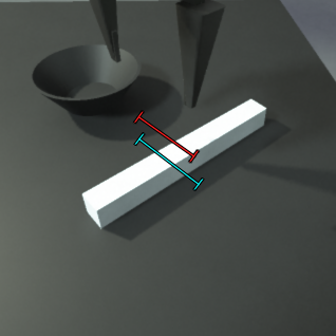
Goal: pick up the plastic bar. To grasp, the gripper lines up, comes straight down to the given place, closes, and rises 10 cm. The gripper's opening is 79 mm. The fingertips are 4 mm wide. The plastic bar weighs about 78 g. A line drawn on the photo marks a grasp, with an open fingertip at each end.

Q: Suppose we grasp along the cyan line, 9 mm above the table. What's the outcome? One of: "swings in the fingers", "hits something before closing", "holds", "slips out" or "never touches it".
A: holds
